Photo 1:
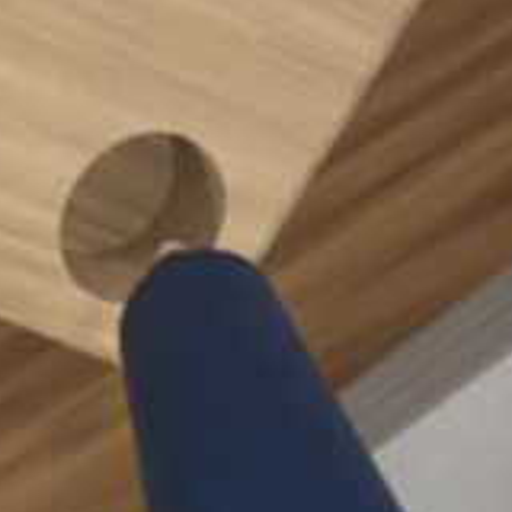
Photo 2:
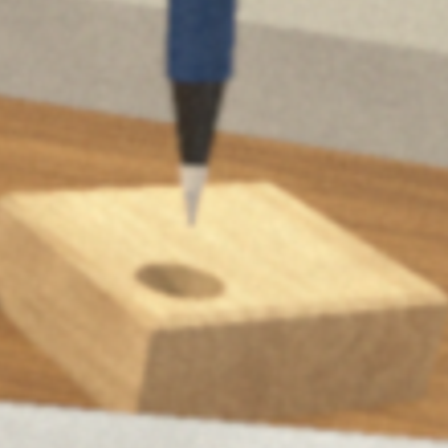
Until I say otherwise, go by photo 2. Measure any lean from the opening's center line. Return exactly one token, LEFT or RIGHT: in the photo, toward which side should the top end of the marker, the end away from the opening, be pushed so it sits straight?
RIGHT
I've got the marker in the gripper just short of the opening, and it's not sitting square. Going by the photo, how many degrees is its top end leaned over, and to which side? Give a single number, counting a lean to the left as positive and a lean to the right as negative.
8°
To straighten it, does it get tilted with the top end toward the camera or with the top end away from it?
Top toward
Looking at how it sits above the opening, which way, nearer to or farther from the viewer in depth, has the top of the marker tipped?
Away from the viewer
